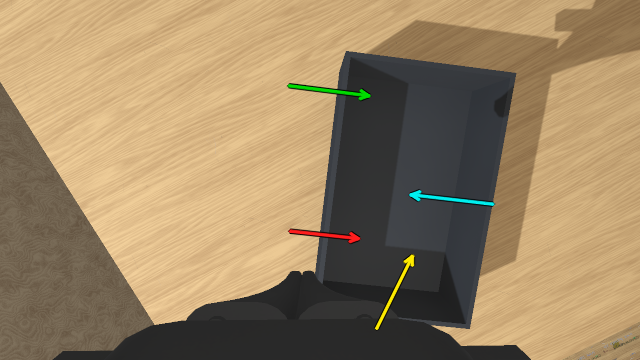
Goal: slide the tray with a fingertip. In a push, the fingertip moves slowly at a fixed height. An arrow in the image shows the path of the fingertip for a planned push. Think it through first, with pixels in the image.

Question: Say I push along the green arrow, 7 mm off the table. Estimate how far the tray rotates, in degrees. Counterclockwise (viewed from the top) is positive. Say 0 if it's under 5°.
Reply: Center of mass: [397, 190]
Path: [289, 85] to [368, 95]
Looking along the push, its line passes 83 mm left of the center of mass.
Pushing on the left turns it clockwise.
Answer: -19
